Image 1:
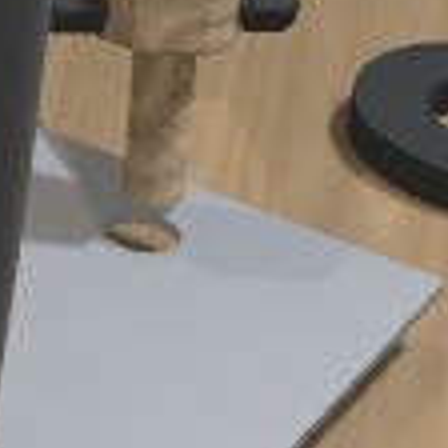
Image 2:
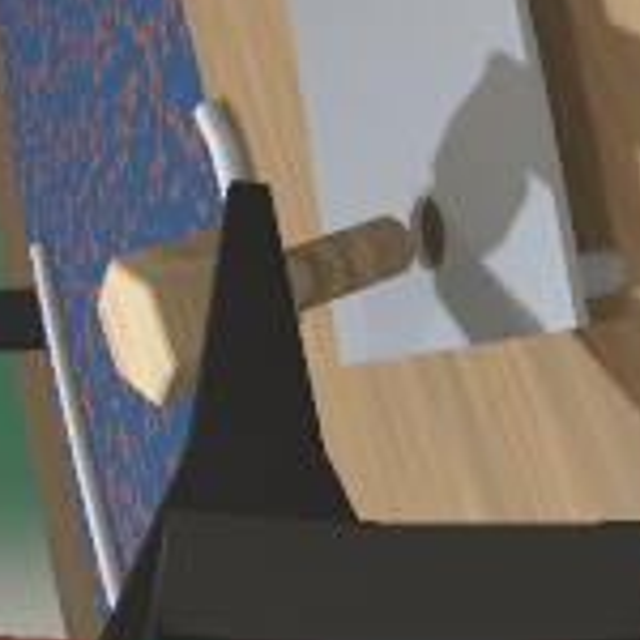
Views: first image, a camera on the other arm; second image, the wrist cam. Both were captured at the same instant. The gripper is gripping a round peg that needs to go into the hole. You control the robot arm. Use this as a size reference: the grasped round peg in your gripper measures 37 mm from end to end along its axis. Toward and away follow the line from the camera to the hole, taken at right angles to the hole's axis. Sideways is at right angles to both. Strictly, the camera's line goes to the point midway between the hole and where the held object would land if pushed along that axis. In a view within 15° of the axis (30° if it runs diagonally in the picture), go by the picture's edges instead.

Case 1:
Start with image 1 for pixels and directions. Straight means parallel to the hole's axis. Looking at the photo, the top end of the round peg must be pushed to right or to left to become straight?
right
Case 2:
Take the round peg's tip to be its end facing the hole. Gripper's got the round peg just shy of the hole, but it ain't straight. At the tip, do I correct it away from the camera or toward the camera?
Away
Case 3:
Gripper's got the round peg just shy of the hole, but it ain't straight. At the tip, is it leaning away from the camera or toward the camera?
Toward
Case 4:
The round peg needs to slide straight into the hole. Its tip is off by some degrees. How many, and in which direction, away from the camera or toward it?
15 degrees, toward the camera.
